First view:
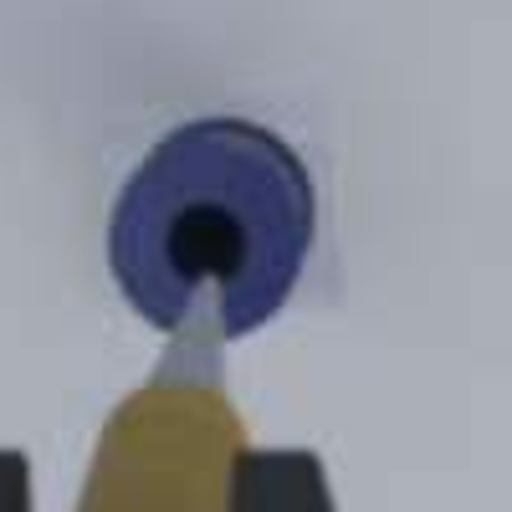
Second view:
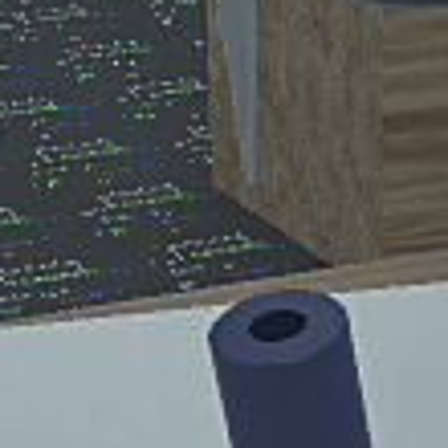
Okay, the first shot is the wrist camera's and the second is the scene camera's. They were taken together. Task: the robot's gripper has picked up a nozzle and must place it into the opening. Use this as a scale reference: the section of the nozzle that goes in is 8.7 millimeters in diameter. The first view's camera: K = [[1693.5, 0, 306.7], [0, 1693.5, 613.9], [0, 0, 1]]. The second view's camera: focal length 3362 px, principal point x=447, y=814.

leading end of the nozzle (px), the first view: x=209, y=283
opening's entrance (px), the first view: x=205, y=244
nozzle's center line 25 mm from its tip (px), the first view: x=195, y=354
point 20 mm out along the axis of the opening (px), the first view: x=196, y=261
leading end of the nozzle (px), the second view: x=250, y=181
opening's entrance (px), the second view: x=277, y=325
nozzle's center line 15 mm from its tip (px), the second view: x=243, y=90
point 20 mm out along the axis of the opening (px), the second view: x=255, y=215
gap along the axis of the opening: 24.7 mm
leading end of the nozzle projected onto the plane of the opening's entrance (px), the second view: x=277, y=318
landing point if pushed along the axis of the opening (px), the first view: x=219, y=259
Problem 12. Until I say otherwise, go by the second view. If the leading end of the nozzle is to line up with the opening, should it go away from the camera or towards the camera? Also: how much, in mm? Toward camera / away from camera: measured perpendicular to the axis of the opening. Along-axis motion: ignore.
2.3 mm towards
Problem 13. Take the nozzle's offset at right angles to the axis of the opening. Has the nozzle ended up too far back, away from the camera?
Yes
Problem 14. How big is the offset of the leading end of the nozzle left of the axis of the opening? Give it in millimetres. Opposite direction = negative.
-0.3
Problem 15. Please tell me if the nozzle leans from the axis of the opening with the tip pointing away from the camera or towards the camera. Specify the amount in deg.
5° towards
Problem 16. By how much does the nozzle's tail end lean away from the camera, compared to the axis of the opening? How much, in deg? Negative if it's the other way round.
5
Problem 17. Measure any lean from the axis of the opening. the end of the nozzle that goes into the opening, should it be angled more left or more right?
right
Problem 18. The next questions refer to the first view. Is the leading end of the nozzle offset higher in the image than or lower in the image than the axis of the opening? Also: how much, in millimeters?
1.7 mm lower
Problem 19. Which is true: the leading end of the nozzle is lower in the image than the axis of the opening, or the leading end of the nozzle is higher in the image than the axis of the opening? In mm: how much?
1.7 mm lower
